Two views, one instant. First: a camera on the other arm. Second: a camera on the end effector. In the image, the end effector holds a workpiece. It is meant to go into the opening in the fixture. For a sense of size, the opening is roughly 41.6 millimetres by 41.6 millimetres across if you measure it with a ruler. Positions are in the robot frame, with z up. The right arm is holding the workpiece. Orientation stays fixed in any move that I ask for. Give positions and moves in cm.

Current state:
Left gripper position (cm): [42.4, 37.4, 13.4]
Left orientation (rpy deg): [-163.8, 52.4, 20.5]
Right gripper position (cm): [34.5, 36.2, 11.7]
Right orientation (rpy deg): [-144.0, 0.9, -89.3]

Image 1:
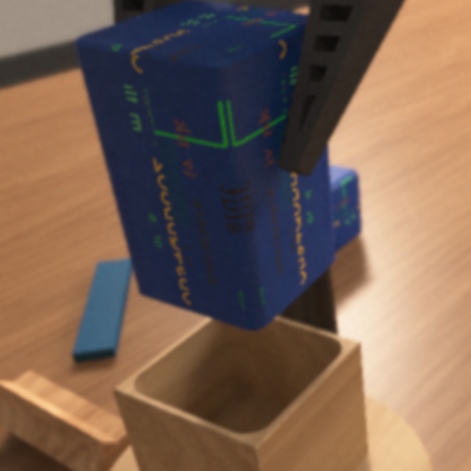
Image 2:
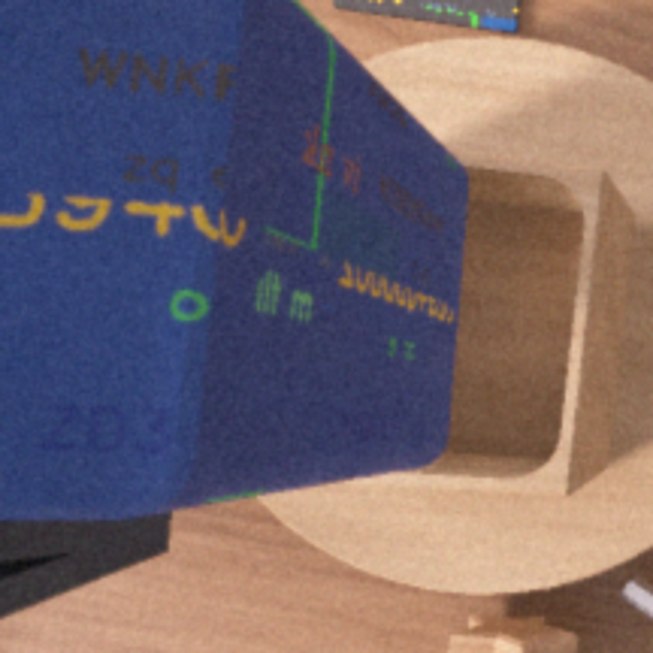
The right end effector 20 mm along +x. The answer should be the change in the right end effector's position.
[2.0, 0.0, 0.0]
